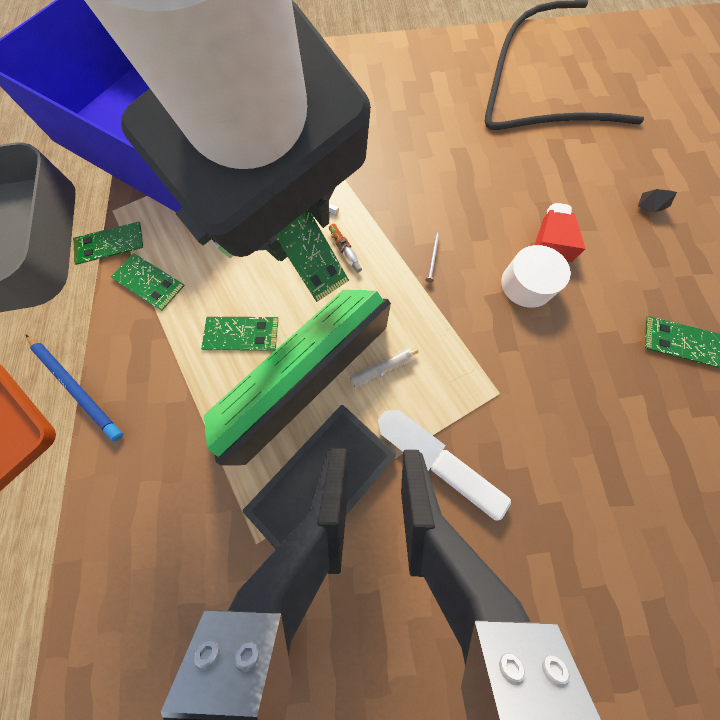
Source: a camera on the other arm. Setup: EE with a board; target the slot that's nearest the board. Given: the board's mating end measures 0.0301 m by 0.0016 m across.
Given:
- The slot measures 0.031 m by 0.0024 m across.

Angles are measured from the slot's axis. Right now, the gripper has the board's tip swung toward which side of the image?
Left
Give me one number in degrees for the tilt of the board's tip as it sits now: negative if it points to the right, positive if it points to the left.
+5°
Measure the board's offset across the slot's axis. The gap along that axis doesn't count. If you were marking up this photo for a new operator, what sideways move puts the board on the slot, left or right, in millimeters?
Left, 5.7 mm
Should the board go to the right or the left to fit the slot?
It should go to the left.
